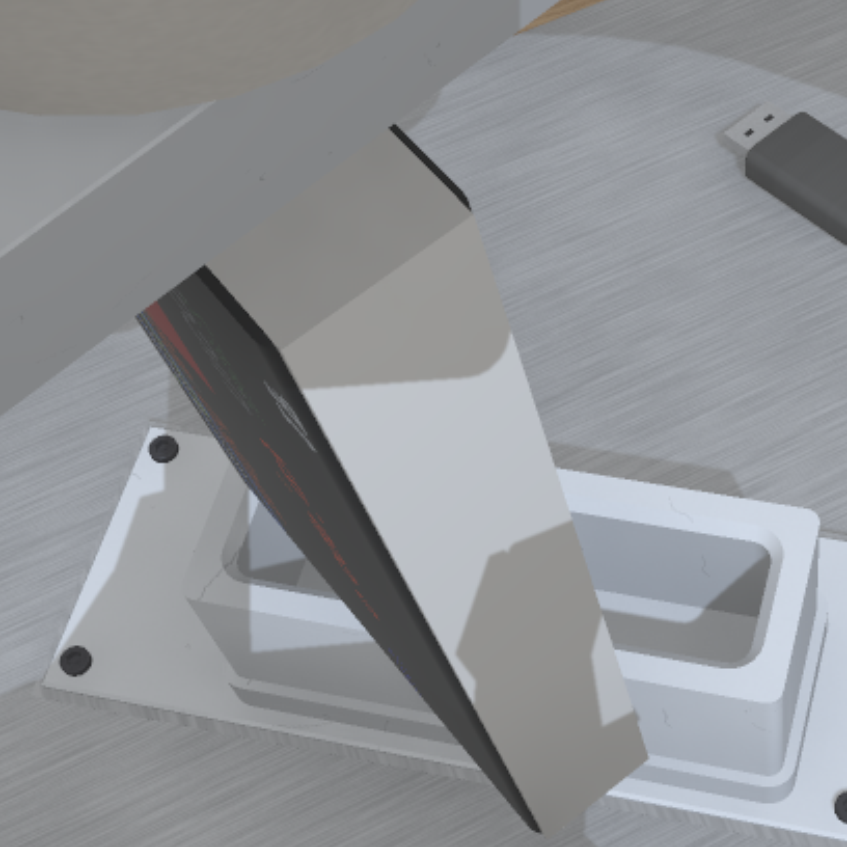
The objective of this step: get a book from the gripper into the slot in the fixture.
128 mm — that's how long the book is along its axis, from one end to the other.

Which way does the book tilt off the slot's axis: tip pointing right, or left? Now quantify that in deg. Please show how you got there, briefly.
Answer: Tip at (434, 606)
50 mm back along its center line: (348, 443)
If it were straight, that would be at (364, 430)
The difference has a component of 19.6 px left
At about 7.61 px/mm, that's 19.6 / 7.61 = 2.6 mm
Its rear end leans asin(2.6 / 50) = 3° that way, so its tip points right
Final answer: 3 deg right

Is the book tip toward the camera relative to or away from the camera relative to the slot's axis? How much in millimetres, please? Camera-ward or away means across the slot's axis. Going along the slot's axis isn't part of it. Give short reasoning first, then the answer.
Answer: Tip at (434, 606), slot at (499, 554)
Gap along the axis ≈ 0.9 mm
Pushed straight in, it lands at (435, 608)
Its miss has a component of 31.1 px toward the camera
Scale that way ≈ 5.4 px/mm
Offset = 31.1 / 5.4 = 5.8 mm
Final answer: 5.8 mm toward

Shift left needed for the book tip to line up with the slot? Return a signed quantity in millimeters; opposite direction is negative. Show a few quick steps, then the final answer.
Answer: Tip at (434, 606), slot at (499, 554)
Gap along the axis ≈ 0.9 mm
Pushed straight in, it lands at (435, 608)
Its miss has a component of 78.4 px left
Scale that way ≈ 6.27 px/mm
Offset = 78.4 / 6.27 = 12.5 mm
Final answer: -12.5

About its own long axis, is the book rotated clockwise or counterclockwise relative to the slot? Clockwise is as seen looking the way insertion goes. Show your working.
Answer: Across its tip, its midline runs from (383, 644) to (483, 568)
Matched to the slot, that would run from (417, 662) to (450, 551)
So it's rolled about 38° clockwise
Final answer: Clockwise

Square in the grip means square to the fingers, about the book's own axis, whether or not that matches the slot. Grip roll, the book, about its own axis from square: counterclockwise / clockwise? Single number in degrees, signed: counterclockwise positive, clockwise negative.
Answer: -1

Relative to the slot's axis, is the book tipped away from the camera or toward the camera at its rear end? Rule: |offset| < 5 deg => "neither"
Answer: neither

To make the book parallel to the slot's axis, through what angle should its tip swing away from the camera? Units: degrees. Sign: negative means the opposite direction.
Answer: -1
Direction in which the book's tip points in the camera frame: [0.10, 0.40, 0.91]
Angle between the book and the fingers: 29 deg
